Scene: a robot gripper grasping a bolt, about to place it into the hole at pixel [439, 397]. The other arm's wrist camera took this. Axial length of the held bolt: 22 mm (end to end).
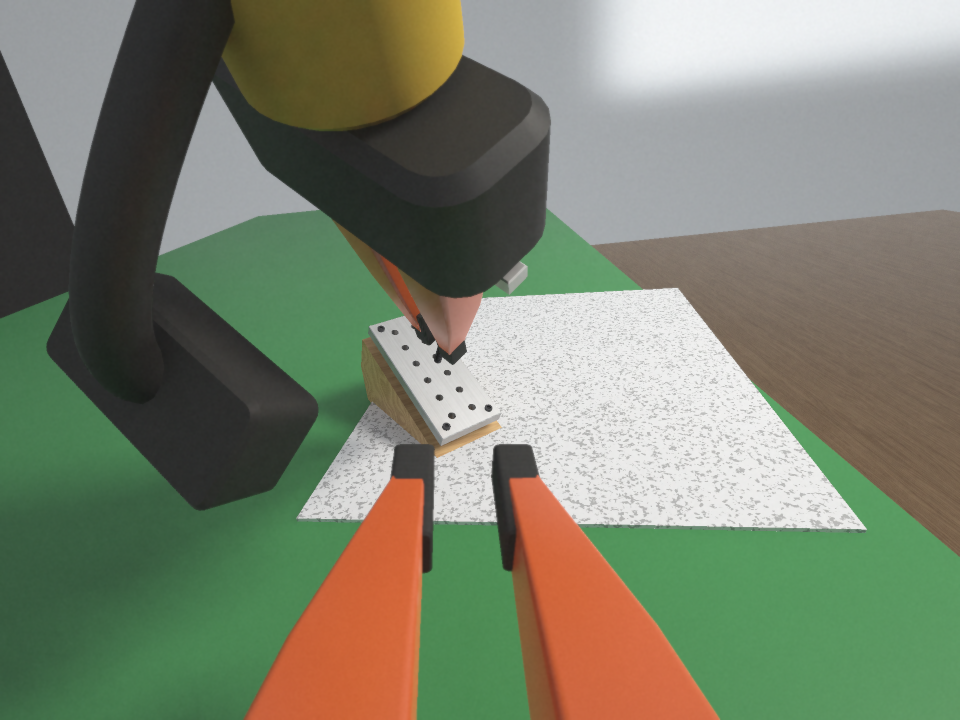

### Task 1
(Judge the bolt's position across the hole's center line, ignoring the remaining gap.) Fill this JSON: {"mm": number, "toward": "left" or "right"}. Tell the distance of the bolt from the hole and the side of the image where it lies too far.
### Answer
{"mm": 5.5, "toward": "left"}
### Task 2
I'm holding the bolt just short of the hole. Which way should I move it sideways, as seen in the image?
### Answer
Right.
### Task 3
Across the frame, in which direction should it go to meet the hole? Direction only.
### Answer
right
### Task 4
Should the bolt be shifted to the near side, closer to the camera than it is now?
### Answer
Yes
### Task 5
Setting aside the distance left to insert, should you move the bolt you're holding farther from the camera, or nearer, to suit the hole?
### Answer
Nearer
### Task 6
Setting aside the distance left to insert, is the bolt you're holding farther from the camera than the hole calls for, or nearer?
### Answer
Farther
